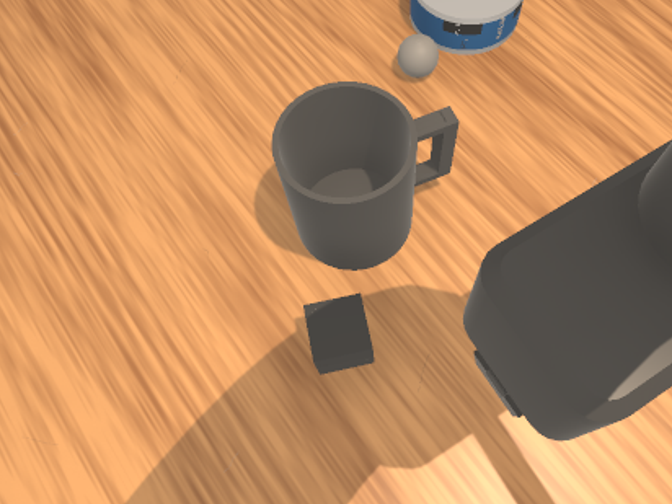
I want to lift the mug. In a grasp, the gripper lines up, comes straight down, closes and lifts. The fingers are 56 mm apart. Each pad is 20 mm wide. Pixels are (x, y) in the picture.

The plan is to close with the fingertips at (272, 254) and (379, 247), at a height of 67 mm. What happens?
The fingers miss it, and close on air.
